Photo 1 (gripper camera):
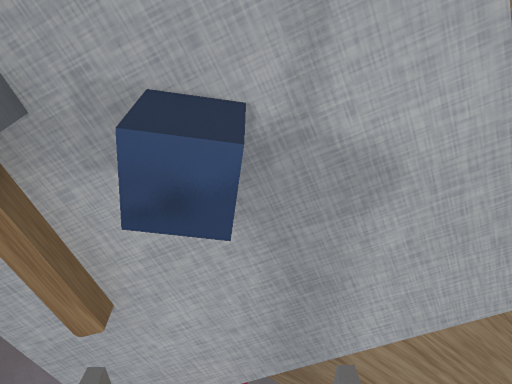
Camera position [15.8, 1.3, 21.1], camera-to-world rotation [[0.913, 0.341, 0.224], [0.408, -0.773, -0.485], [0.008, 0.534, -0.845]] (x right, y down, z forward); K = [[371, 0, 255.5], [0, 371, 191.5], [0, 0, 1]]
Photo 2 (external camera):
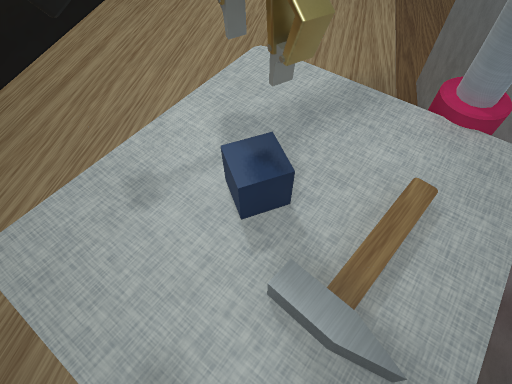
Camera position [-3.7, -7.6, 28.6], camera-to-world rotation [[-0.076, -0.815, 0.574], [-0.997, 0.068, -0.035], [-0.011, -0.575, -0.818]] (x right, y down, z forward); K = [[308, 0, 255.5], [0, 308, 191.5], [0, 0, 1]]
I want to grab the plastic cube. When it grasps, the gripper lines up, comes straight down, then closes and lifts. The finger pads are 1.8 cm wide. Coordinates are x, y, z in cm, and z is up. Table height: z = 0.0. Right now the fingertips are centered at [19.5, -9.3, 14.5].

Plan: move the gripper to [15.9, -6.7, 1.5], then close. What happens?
It's held firmly, and lifts cleanly.
